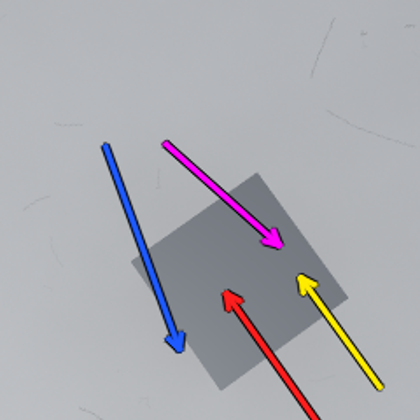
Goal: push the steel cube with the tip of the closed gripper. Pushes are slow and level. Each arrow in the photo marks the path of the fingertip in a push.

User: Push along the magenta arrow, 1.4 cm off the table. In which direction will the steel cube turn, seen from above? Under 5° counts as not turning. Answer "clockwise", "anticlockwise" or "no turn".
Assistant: clockwise
